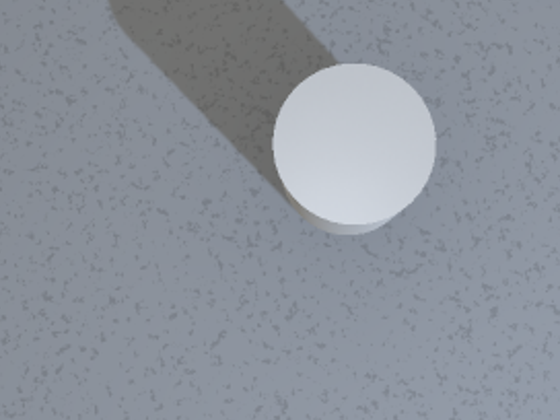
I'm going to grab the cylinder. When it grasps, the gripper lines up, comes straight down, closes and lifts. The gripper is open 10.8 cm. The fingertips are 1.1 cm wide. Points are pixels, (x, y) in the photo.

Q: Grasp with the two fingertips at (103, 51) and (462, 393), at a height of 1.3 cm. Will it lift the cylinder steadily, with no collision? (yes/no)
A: no
